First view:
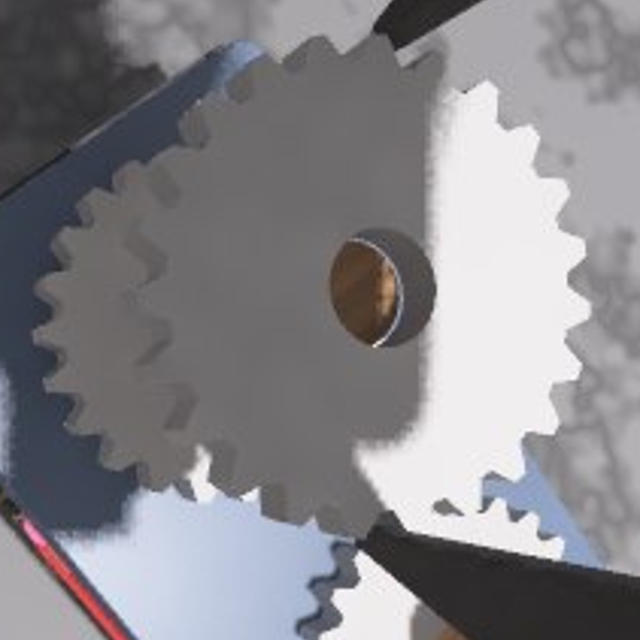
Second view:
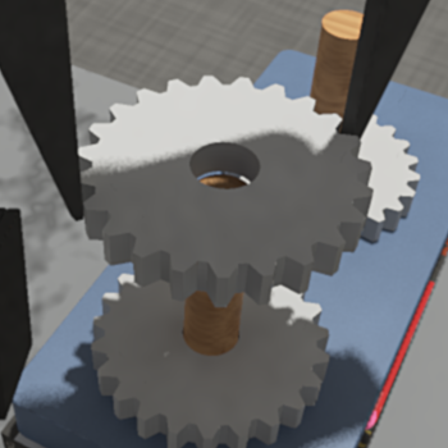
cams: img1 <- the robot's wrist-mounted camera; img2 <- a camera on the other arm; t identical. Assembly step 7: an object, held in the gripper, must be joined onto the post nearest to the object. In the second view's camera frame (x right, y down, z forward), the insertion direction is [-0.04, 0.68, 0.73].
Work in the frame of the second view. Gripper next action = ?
It's lined up and straight, so guide it straight on.
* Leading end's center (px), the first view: (352, 295)
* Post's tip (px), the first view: (351, 295)
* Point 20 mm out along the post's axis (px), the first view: (433, 276)
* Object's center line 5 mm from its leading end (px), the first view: (371, 290)
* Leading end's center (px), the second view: (222, 194)
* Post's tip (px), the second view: (222, 196)
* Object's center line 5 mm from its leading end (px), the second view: (223, 177)
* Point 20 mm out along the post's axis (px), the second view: (228, 120)
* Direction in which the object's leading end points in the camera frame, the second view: [-0.03, 0.67, 0.74]
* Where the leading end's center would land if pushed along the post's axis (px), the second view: (222, 196)
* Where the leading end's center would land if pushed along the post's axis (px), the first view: (351, 295)

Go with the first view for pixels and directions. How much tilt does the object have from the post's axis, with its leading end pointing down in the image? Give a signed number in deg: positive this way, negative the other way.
0

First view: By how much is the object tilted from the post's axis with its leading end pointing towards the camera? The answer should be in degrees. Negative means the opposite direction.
0

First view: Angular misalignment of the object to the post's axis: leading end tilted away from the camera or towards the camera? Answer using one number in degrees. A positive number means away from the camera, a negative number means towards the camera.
0
